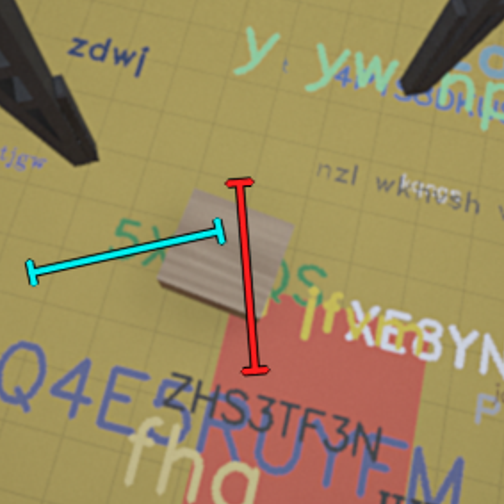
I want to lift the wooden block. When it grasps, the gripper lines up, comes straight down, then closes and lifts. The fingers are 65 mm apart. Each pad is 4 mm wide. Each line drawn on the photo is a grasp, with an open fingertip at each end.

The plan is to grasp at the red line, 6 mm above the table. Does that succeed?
Yes
